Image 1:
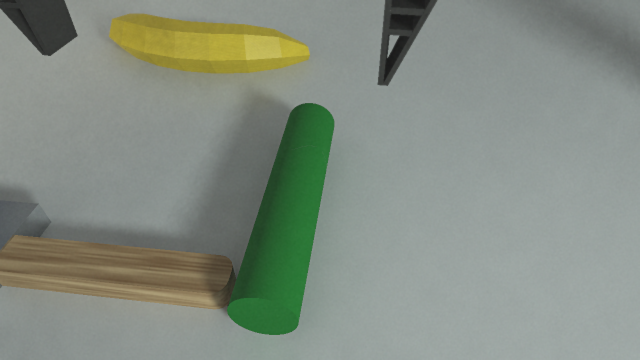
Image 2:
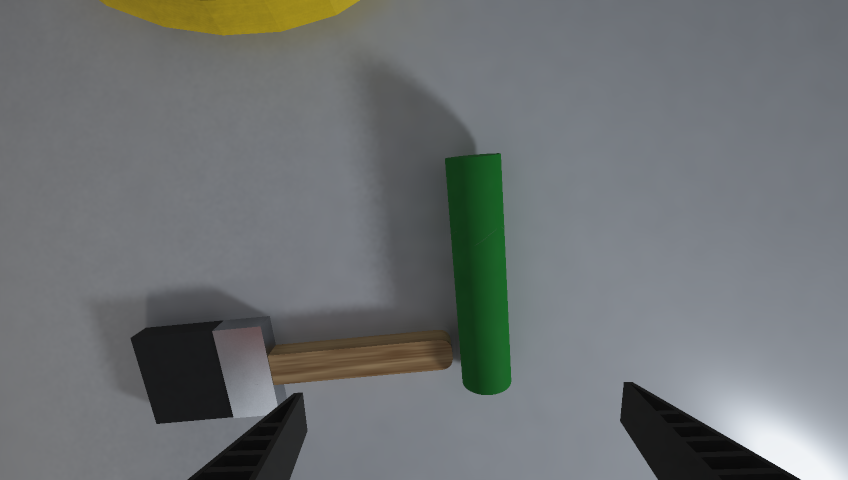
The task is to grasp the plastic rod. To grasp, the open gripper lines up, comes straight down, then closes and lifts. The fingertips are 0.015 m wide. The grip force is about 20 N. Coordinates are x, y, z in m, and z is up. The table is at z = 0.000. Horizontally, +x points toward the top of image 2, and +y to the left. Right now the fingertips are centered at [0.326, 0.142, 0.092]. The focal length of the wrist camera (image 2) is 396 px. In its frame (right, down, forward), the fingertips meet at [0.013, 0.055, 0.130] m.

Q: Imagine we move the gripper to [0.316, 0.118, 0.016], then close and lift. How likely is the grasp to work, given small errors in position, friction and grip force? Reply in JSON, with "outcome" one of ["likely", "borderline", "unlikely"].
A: {"outcome": "borderline"}

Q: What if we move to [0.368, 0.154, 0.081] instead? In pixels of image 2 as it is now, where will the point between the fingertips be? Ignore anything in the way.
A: [424, 276]

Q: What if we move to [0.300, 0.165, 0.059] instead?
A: [398, 410]

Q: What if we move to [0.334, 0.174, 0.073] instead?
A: [370, 356]

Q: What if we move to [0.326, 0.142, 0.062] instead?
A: [455, 359]

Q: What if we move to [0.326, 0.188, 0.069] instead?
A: [337, 367]

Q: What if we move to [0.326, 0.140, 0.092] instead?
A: [469, 406]

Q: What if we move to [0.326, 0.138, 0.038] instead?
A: [459, 330]
